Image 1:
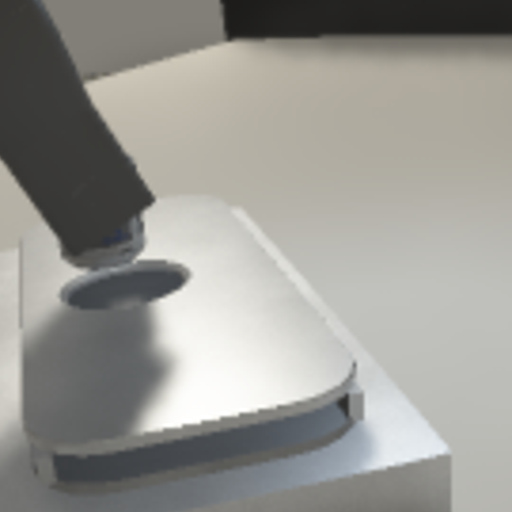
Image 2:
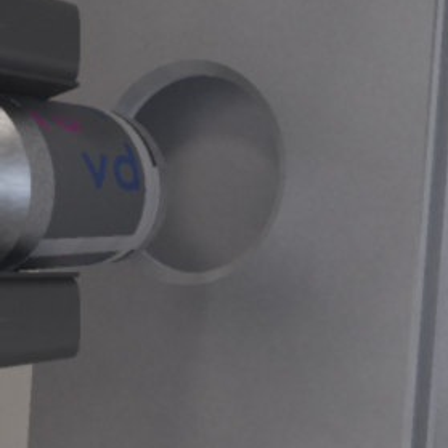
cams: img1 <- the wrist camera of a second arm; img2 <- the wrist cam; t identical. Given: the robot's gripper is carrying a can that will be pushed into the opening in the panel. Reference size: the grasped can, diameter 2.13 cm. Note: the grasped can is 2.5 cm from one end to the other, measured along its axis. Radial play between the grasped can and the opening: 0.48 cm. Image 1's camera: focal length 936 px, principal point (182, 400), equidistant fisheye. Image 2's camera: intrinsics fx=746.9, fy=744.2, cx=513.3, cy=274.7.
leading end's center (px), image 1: (104, 256)
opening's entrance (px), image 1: (124, 283)
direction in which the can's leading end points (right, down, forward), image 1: [0.10, 0.85, 0.52]
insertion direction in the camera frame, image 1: [0.14, 0.88, 0.45]
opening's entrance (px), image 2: (186, 172)
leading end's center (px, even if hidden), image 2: (114, 187)
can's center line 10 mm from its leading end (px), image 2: (55, 185)
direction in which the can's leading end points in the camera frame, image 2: [0.26, -0.09, 0.96]
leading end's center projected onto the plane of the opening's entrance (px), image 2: (162, 194)
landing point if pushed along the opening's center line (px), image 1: (110, 290)

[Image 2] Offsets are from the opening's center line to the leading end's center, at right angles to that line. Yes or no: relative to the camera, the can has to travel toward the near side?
Yes

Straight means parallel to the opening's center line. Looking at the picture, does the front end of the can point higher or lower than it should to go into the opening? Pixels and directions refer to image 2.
higher

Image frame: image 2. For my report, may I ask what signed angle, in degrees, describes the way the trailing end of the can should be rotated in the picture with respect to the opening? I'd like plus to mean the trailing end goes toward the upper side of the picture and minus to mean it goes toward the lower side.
+4.7°

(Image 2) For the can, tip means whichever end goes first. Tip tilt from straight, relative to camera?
1.6° away from the camera.

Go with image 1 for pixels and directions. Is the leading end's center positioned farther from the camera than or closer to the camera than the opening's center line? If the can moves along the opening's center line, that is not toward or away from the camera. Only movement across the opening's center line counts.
closer
